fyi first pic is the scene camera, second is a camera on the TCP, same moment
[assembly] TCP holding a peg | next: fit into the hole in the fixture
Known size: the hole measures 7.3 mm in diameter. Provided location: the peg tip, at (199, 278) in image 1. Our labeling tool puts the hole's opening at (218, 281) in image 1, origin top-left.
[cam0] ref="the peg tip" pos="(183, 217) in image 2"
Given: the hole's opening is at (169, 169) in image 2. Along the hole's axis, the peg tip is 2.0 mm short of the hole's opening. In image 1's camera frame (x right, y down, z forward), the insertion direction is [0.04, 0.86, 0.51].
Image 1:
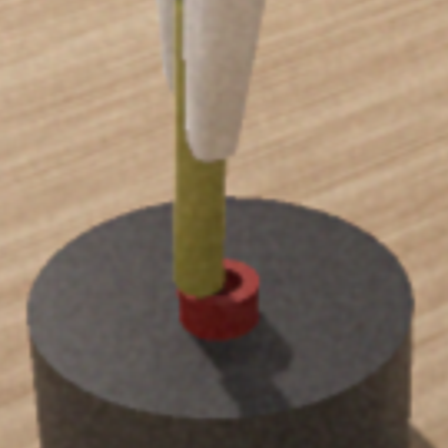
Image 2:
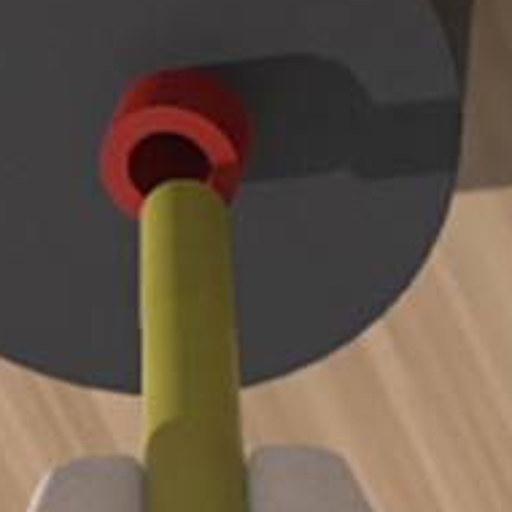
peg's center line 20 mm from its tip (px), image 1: (200, 174)
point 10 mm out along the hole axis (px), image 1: (216, 222)
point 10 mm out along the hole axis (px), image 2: (146, 240)
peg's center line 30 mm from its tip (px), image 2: (194, 471)
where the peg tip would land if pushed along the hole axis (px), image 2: (188, 203)
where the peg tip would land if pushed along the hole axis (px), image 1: (199, 290)
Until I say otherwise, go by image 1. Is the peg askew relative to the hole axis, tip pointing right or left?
left
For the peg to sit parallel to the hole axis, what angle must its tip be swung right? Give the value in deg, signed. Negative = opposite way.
2
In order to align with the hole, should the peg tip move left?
no
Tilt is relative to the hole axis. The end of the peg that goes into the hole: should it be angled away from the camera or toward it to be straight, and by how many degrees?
Toward the camera, 11°
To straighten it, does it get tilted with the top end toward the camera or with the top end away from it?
Top away
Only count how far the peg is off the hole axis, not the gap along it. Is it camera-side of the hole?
Yes.
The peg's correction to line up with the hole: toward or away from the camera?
Away
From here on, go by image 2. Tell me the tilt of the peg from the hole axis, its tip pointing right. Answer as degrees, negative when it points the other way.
-11
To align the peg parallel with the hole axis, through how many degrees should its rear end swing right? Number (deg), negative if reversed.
-11
